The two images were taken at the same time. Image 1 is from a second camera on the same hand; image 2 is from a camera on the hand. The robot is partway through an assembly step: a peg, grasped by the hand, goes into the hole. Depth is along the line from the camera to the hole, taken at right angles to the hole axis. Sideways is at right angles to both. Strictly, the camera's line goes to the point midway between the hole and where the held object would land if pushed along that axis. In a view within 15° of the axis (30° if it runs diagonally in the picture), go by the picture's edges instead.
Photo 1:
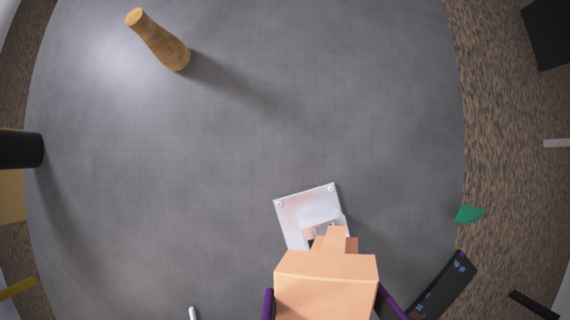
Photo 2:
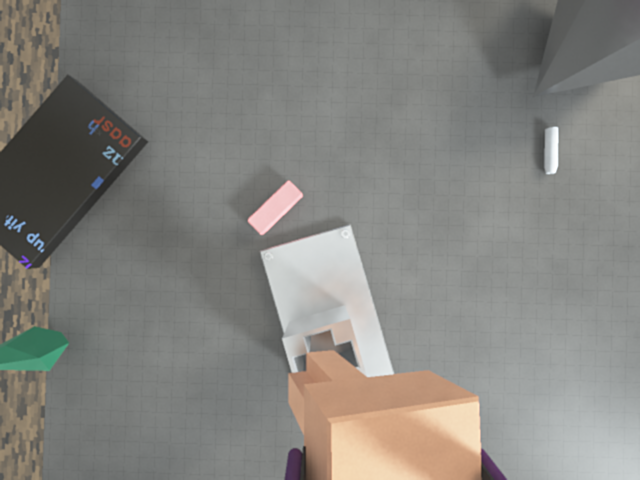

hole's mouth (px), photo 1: (328, 243)
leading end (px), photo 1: (336, 244)
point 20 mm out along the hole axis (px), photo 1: (332, 251)
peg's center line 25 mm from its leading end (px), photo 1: (333, 258)
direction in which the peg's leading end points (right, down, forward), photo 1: [0.28, -0.07, 0.96]
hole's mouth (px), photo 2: (326, 362)
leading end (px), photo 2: (320, 384)
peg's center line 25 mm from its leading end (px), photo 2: (335, 403)
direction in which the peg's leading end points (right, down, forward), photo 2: [-0.28, 0.07, 0.96]
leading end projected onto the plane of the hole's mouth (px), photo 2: (320, 371)
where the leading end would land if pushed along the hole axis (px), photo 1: (332, 237)

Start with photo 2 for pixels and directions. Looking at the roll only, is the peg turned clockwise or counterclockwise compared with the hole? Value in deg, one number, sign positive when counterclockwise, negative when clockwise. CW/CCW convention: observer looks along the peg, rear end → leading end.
-16

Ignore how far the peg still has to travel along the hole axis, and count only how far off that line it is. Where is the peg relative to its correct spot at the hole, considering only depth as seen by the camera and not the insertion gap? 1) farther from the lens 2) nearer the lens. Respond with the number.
1

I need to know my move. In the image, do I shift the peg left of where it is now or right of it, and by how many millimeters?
Right of it, 3.4 mm

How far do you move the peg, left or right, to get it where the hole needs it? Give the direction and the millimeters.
3.4 mm right

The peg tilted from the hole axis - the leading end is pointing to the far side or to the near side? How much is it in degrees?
3° to the far side

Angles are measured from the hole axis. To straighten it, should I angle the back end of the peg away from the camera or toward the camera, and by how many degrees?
Away from the camera, 3 degrees

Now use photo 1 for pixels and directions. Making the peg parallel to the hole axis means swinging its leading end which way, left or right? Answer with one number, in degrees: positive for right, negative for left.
-16

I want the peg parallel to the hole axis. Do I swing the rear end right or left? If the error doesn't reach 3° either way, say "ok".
right
